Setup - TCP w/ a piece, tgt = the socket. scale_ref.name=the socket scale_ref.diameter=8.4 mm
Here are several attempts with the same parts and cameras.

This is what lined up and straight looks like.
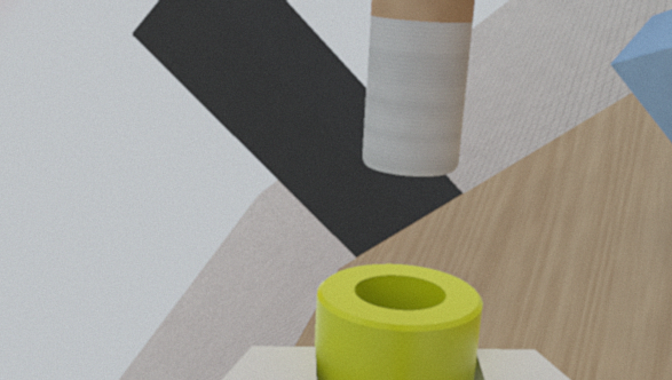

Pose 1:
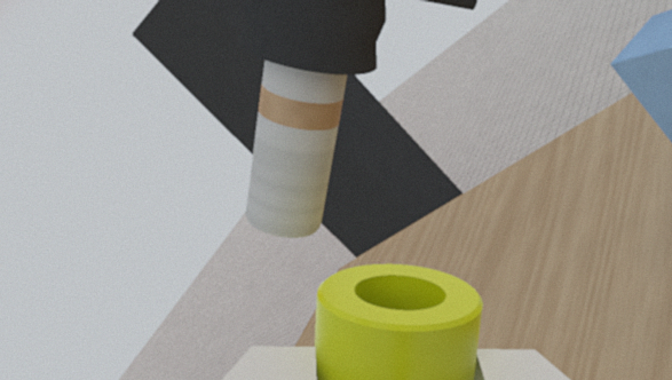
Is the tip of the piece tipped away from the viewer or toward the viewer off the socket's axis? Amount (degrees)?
away, 7 degrees
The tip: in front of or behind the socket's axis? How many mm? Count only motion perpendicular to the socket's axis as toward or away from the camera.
behind, 16.6 mm
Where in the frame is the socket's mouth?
x=400, y=291
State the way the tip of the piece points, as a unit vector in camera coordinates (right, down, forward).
[-0.19, 0.87, 0.46]
